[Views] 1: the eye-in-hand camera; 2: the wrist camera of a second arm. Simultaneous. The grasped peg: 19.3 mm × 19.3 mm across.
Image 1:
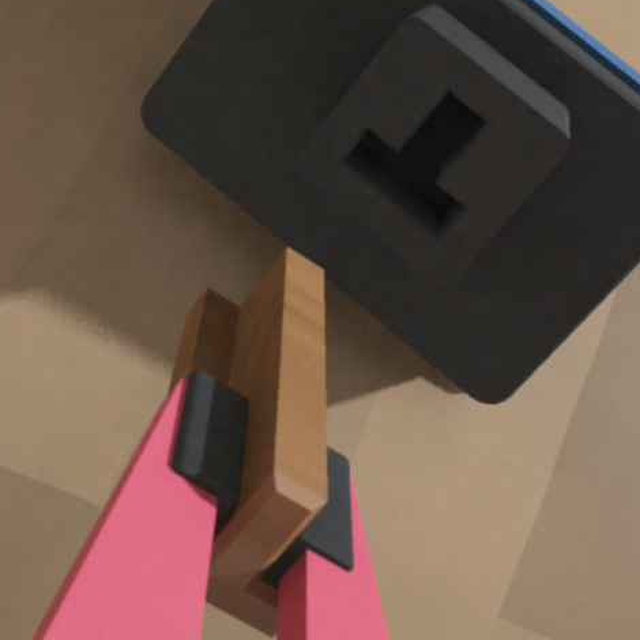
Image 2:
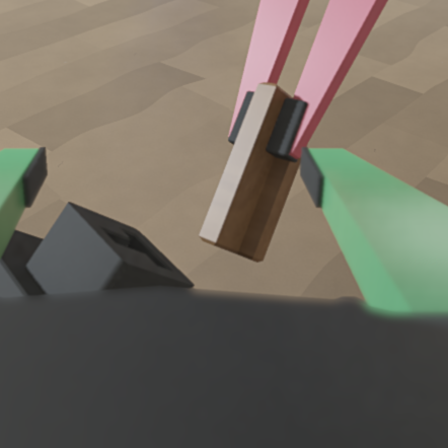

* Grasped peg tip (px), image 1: [270, 298]
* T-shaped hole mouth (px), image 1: [427, 154]
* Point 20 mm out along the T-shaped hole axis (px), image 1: [410, 187]
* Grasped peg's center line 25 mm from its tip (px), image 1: [262, 391]
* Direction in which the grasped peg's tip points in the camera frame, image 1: [0.00, -0.34, 0.94]
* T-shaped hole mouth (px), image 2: [131, 243]
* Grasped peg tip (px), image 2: [222, 249]
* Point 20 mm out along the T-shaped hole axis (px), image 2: [169, 187]
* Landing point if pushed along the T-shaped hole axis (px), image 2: [204, 276]
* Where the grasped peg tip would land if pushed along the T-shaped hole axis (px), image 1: [287, 275]
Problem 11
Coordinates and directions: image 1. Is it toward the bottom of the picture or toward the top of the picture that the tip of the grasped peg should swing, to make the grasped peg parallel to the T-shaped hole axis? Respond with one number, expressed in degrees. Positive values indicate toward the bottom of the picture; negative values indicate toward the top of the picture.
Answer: 8.1
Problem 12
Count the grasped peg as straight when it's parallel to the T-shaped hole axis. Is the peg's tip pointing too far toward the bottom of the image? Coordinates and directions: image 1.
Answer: No
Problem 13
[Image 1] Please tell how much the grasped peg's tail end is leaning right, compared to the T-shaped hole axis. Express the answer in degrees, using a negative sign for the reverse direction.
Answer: 13.3
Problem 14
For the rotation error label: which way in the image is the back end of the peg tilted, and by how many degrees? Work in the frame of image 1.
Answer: Right, 13.3°
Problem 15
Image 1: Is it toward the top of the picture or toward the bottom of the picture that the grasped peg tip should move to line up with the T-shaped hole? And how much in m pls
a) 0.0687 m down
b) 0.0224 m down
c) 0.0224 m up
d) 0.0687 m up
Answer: c
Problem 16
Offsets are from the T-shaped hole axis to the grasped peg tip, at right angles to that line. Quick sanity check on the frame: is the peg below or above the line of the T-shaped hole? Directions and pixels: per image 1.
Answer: Below
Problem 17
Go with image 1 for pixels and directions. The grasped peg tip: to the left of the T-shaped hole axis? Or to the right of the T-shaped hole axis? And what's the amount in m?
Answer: 0.0233 m left
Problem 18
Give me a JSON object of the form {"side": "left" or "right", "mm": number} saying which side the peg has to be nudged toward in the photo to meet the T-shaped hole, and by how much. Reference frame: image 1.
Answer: {"side": "right", "mm": 23.3}
